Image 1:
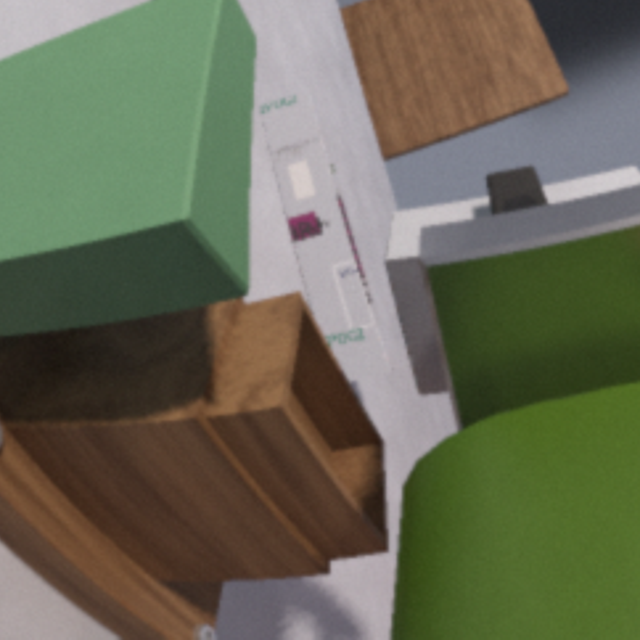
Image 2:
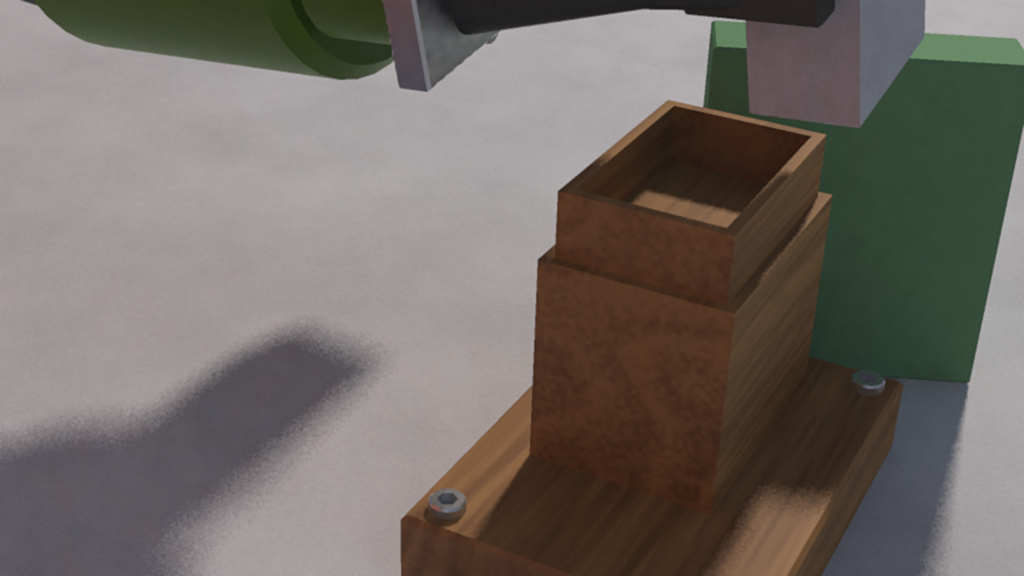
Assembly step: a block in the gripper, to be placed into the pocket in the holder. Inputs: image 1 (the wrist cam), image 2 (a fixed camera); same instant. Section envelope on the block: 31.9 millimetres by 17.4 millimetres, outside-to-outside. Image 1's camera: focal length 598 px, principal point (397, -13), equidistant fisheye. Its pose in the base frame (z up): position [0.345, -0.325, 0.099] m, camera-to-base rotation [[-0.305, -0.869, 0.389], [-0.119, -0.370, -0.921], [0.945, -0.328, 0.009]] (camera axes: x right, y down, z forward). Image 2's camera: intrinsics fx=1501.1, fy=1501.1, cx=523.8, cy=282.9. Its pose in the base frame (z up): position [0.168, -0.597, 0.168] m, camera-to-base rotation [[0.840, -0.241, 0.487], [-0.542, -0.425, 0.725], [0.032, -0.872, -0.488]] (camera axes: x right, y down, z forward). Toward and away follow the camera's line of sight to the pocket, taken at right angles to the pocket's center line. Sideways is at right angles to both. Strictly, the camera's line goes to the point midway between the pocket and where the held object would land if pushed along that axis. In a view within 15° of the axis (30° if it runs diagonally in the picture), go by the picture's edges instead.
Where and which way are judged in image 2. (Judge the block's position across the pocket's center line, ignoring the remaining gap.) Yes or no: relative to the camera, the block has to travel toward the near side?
Yes
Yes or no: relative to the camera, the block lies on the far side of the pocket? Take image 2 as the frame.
Yes
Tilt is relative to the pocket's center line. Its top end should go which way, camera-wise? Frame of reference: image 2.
Away from the camera.
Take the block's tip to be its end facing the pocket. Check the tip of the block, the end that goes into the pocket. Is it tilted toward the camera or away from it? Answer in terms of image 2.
Away from it
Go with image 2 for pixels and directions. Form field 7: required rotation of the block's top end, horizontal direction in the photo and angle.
Right, 8°
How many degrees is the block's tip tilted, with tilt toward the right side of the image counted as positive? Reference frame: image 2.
8°
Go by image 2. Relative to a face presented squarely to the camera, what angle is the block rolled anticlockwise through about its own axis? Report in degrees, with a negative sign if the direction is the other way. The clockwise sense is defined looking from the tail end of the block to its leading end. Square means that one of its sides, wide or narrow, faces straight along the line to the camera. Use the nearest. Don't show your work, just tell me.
-19
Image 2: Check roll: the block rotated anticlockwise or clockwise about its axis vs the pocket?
clockwise
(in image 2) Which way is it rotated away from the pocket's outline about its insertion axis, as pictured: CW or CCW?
CW
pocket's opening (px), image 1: (343, 428)
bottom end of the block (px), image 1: (404, 305)
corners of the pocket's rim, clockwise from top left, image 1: (303, 305), (381, 442), (384, 538), (287, 405)
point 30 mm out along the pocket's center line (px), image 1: (513, 382)
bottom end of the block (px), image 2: (839, 75)
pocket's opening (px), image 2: (698, 161)
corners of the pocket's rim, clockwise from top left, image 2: (574, 189), (674, 105), (811, 136), (727, 227)
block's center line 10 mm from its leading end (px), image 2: (839, 17)
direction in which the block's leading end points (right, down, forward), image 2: [0.12, 0.83, 0.55]
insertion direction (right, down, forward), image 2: [-0.03, 0.87, 0.49]
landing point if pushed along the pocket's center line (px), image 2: (826, 165)
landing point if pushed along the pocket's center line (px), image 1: (326, 326)
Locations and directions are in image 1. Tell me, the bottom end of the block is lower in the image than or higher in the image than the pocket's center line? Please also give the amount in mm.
19 mm higher
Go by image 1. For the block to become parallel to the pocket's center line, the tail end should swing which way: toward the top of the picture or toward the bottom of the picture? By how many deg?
10 degrees up
